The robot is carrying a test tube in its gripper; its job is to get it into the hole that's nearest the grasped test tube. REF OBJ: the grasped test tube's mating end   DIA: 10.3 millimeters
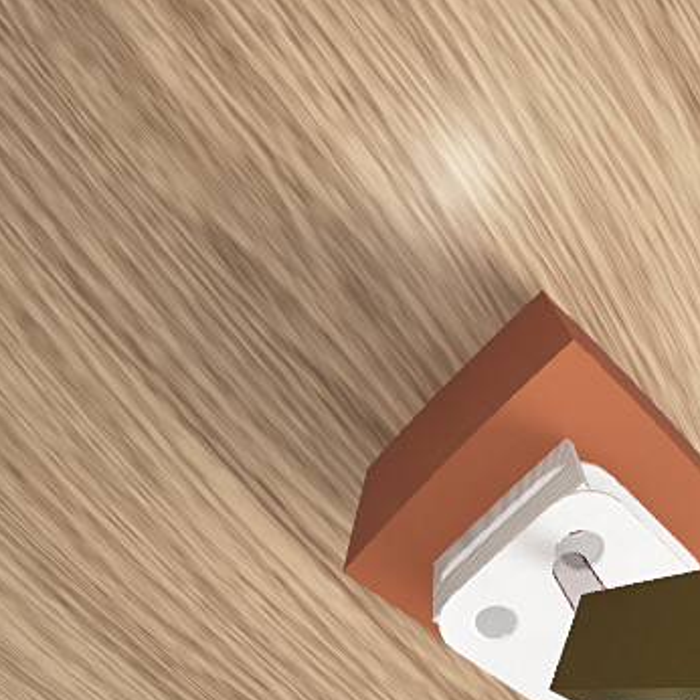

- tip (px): (569, 567)
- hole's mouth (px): (580, 550)

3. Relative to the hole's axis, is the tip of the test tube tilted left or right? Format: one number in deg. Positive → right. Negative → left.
-8.7

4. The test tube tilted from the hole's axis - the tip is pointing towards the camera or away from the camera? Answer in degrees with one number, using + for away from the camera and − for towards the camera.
6.2

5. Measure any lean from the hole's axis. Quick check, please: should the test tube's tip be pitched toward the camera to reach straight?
Yes
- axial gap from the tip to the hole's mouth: 2.5 mm

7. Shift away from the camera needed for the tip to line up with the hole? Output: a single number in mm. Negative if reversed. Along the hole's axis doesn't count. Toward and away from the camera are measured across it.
-2.9

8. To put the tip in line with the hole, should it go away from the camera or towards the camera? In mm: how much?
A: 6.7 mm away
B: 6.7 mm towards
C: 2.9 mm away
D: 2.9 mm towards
D
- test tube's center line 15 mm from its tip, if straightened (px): (577, 599)
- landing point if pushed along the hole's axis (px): (568, 562)
